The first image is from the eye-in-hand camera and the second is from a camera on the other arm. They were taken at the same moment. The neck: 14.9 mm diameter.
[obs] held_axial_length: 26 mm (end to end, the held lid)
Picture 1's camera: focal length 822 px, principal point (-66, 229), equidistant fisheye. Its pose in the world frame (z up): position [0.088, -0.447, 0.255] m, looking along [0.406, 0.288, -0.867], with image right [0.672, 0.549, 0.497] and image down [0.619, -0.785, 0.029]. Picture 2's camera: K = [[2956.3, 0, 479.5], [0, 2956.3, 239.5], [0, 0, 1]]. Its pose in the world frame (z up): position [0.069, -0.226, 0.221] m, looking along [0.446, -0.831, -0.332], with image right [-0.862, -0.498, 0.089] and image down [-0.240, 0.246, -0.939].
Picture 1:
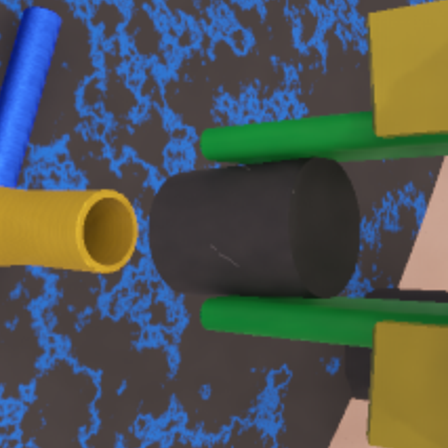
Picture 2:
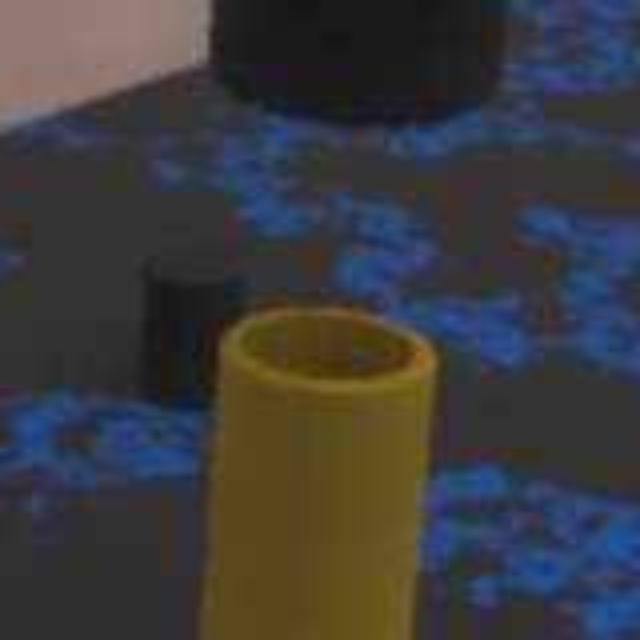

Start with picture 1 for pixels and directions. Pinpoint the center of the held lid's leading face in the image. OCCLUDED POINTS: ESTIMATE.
(189, 233)

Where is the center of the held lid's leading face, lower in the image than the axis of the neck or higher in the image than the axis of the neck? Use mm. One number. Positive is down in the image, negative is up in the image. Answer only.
-0.3

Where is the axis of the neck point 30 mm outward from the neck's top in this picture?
(239, 237)

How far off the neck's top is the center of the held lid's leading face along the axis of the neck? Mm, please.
19.7 mm

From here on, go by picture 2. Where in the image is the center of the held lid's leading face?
(355, 75)

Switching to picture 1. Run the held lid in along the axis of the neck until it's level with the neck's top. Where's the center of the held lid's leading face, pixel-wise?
(107, 229)

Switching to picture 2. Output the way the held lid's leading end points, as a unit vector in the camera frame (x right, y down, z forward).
[-0.08, 0.91, 0.40]

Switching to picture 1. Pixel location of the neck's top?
(108, 231)

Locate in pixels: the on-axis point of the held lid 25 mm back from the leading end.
(320, 227)

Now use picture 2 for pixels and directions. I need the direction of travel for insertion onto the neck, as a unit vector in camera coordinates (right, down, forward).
[-0.09, 0.94, 0.33]

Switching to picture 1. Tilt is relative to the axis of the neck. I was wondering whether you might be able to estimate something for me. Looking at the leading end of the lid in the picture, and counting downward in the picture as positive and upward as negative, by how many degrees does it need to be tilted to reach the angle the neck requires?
-4°

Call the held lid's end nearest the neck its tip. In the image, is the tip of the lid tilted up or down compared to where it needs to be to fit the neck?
down

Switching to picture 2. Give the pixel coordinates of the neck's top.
(328, 346)

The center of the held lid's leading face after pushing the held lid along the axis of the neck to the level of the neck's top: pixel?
(333, 348)
